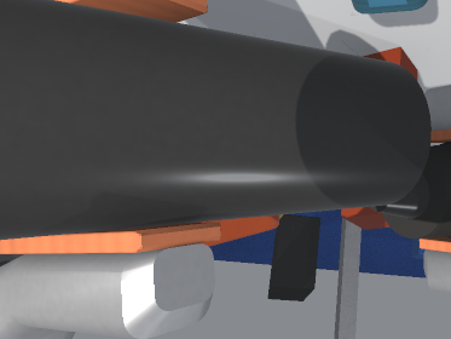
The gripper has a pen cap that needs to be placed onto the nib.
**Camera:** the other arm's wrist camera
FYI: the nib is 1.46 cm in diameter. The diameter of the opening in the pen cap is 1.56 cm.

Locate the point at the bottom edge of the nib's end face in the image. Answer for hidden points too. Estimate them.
(377, 211)

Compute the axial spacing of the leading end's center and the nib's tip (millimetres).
0.6 mm

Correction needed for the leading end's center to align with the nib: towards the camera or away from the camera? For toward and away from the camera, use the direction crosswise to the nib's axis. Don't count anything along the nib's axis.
Away

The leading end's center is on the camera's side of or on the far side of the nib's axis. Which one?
Camera's side

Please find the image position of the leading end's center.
(378, 134)

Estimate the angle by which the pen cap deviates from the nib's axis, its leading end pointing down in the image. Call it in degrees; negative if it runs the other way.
0

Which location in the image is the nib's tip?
(377, 195)

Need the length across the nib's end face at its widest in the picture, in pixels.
32 px

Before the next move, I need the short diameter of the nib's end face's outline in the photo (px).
23 px

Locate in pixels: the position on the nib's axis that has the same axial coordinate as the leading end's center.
(374, 195)

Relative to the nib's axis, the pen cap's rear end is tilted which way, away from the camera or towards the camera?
Away

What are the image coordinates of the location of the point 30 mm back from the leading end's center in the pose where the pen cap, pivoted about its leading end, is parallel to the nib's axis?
(143, 122)

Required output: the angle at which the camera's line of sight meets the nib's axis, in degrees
45°

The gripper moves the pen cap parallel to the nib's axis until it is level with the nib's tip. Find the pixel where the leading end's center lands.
(381, 134)

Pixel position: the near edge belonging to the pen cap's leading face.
(432, 129)
